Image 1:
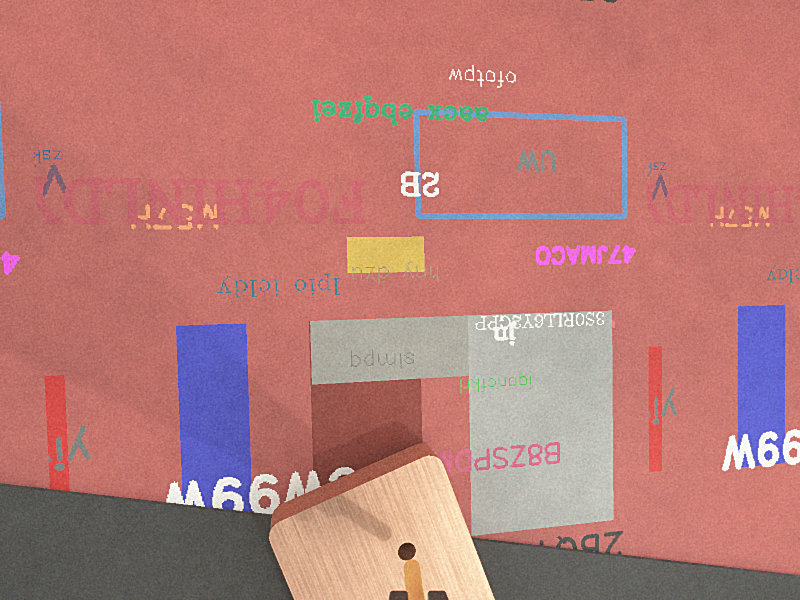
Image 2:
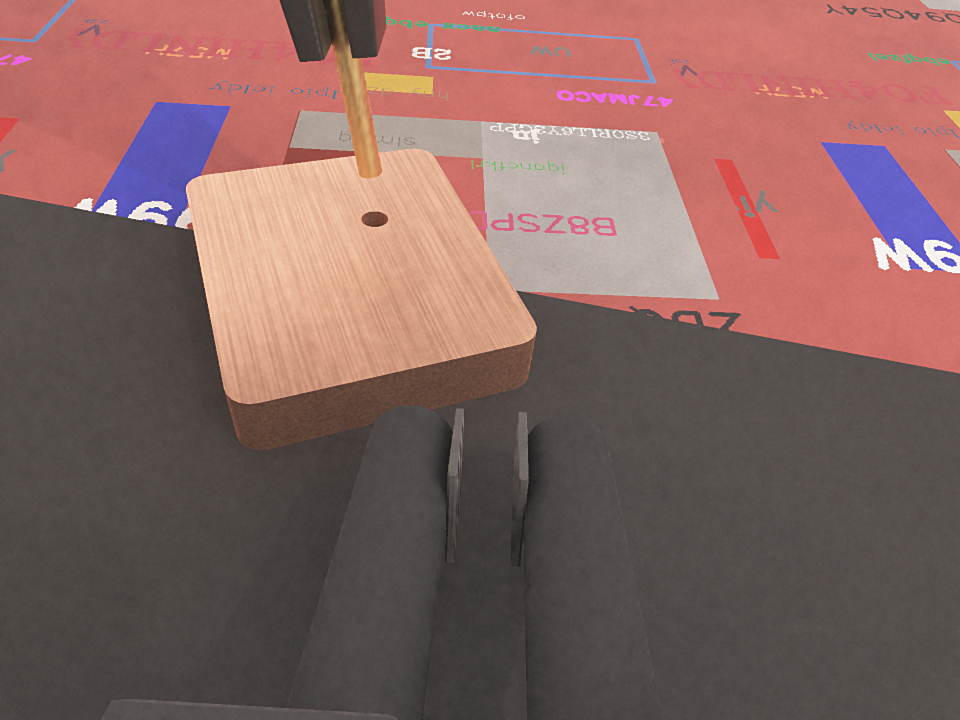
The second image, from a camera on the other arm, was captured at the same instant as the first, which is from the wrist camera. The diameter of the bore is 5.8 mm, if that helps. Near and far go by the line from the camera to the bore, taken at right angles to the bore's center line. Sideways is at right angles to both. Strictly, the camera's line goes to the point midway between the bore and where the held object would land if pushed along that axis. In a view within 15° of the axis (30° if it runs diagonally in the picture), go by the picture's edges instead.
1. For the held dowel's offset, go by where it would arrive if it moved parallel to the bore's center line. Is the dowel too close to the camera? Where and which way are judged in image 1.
Yes.
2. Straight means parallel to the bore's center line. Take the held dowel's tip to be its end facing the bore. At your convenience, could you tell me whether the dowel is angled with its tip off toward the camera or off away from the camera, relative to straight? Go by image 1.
Away
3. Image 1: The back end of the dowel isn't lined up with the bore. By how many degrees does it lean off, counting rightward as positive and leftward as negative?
-7°
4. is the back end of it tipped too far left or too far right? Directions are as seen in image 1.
left
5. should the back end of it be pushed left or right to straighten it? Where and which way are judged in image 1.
right
